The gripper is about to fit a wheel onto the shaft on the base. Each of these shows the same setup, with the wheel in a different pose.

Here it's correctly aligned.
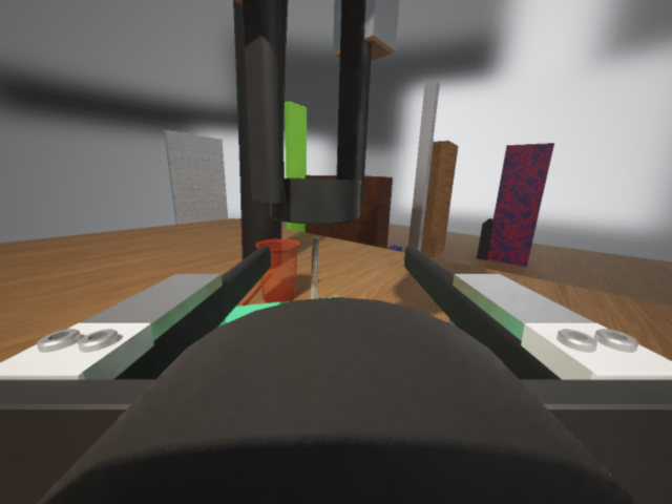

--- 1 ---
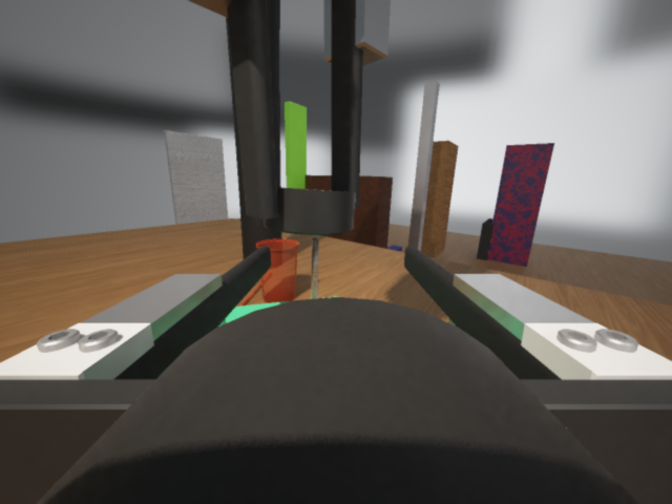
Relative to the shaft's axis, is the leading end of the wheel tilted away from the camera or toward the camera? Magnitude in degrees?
toward, 2°
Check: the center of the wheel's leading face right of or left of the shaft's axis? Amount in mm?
left, 3 mm
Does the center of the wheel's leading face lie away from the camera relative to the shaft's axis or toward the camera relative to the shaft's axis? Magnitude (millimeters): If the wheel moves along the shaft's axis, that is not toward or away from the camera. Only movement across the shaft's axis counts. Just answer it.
toward, 1 mm
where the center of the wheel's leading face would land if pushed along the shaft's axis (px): (309, 238)
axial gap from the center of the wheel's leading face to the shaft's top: 5 mm

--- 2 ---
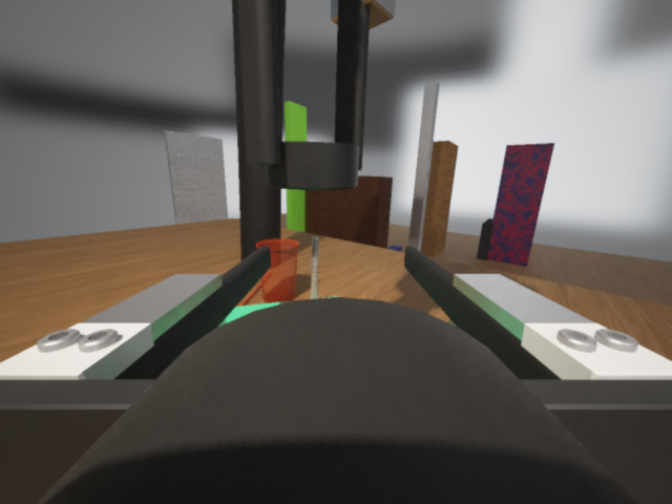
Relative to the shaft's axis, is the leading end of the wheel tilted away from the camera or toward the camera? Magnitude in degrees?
away, 3°
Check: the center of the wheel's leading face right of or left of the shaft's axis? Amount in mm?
left, 1 mm
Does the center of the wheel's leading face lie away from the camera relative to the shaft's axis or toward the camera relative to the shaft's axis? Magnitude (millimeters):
away, 1 mm
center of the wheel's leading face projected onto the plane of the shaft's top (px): (312, 237)
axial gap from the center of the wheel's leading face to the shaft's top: 23 mm

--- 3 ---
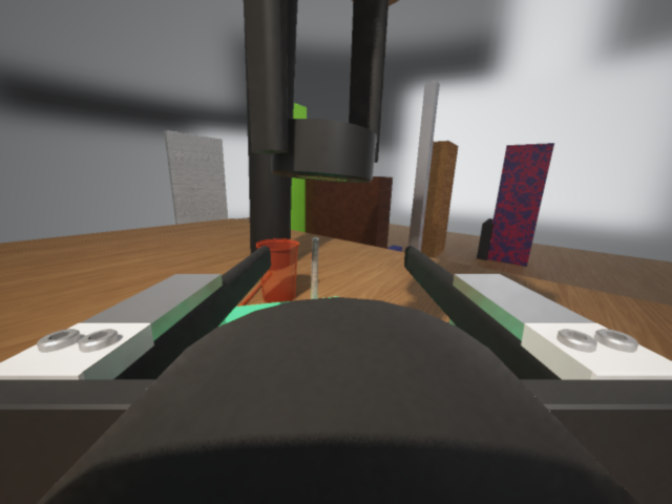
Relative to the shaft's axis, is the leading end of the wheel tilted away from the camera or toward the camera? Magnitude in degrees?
toward, 3°
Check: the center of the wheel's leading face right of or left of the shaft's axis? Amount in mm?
right, 3 mm
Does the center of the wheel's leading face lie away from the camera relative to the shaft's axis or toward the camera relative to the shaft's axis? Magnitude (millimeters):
toward, 10 mm
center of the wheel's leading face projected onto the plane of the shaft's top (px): (321, 243)
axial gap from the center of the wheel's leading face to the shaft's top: 26 mm

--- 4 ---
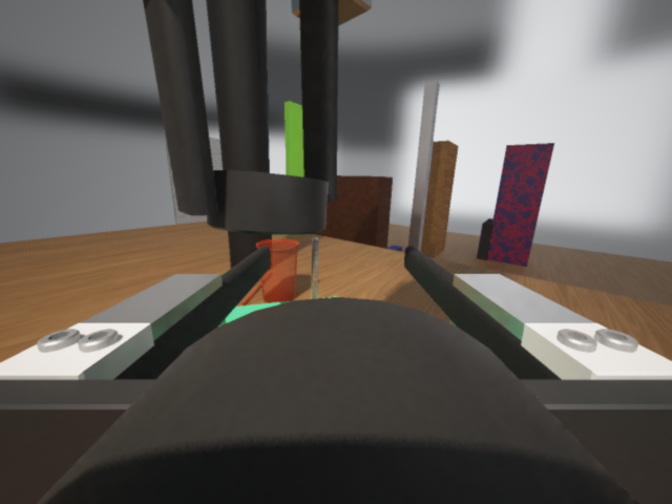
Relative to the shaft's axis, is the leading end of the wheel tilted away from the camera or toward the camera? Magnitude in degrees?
toward, 4°
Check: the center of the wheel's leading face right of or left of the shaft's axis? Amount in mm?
left, 18 mm
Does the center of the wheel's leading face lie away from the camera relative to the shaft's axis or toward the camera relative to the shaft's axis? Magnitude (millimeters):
toward, 23 mm
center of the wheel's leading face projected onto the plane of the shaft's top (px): (270, 252)
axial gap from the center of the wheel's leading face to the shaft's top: 9 mm

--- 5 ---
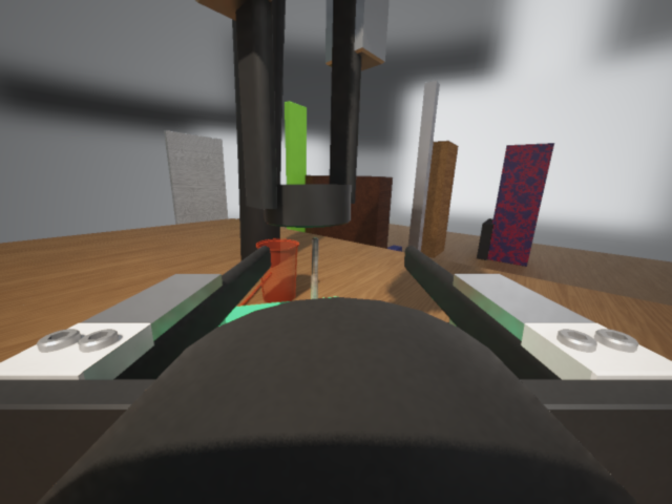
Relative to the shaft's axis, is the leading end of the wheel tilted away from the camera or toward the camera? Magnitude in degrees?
toward, 2°
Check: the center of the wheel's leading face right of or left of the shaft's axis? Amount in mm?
left, 3 mm
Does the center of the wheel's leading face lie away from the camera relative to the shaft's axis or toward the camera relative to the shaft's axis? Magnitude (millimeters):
away, 4 mm
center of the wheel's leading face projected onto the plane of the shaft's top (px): (308, 235)
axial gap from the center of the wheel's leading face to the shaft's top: 7 mm

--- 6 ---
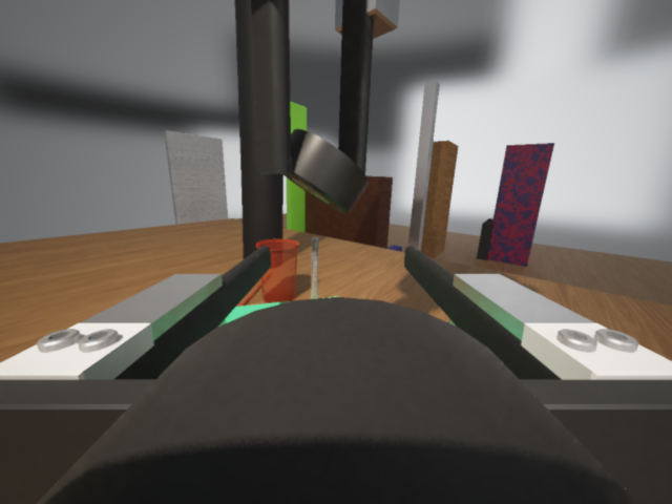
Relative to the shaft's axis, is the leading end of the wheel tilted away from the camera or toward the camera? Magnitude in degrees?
toward, 9°
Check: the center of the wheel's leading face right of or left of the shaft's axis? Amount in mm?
left, 2 mm
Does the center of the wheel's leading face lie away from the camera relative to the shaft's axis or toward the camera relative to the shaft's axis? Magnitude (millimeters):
away, 2 mm
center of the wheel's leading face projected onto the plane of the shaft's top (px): (310, 236)
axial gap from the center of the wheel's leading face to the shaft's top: 21 mm

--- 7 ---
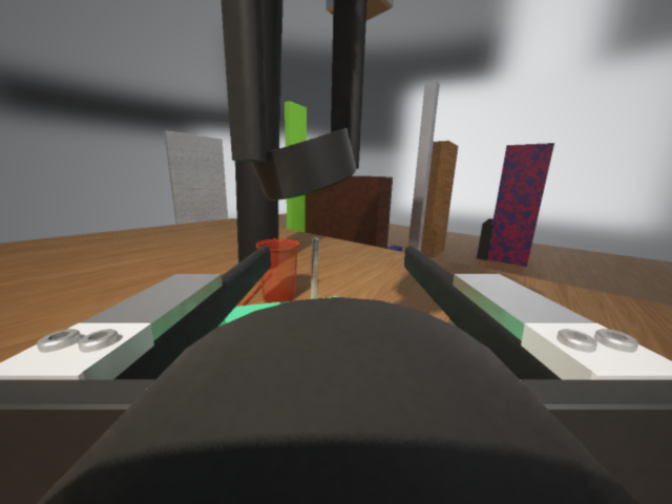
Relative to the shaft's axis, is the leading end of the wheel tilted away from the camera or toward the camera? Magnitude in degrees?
away, 9°
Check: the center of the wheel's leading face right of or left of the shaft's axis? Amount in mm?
left, 2 mm
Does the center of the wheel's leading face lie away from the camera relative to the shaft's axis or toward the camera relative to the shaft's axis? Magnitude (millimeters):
toward, 4 mm
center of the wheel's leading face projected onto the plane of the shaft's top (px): (311, 239)
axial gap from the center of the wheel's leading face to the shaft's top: 24 mm
